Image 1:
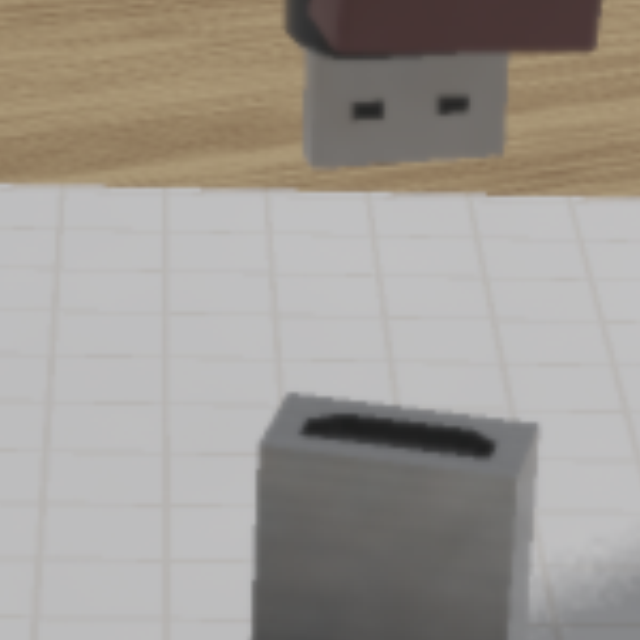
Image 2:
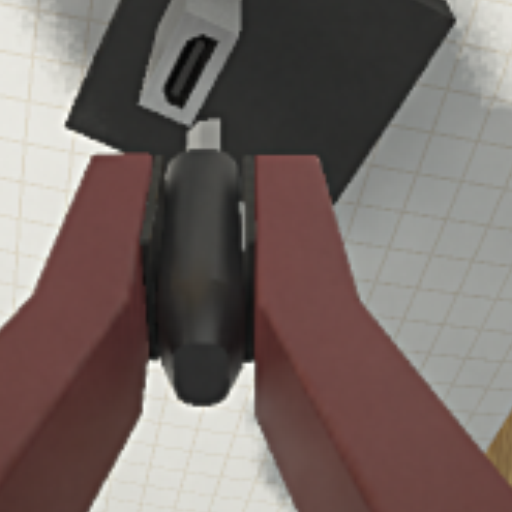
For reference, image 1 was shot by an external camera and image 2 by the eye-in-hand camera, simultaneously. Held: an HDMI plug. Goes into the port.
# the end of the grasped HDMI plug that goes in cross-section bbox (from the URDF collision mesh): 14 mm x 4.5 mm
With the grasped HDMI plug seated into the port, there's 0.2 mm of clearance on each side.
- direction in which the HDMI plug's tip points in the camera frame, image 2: [-0.01, -0.49, 0.87]
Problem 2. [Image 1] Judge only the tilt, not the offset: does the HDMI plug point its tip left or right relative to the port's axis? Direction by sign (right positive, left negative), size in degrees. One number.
0.5
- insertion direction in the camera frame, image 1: [-0.05, 0.94, 0.33]
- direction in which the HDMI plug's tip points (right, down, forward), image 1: [-0.04, 0.92, 0.38]
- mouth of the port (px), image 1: (400, 434)
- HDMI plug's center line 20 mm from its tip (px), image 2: (203, 252)
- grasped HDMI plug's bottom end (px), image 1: (399, 151)
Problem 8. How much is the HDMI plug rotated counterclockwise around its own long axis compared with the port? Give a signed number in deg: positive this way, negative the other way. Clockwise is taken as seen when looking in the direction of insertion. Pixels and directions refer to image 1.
26.2
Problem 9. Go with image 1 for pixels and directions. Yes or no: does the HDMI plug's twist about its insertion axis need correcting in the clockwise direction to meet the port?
Yes
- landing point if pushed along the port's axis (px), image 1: (384, 460)
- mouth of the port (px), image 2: (187, 70)
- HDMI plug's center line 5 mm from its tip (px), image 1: (402, 85)
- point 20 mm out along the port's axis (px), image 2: (177, 132)
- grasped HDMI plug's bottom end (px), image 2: (204, 161)
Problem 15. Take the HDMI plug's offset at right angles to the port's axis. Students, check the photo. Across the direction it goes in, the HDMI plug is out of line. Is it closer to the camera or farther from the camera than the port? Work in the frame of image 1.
Closer
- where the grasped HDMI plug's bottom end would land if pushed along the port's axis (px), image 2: (212, 82)
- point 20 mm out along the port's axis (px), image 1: (413, 180)
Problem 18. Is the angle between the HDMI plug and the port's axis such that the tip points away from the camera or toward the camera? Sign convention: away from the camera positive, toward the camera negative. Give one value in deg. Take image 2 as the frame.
-0.9
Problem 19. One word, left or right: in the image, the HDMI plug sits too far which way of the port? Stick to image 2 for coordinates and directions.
right
